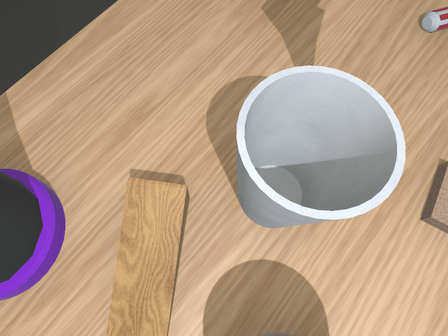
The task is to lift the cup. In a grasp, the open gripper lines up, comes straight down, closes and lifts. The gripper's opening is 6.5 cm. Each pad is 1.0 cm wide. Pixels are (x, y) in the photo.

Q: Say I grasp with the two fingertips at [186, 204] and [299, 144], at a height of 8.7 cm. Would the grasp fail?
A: No
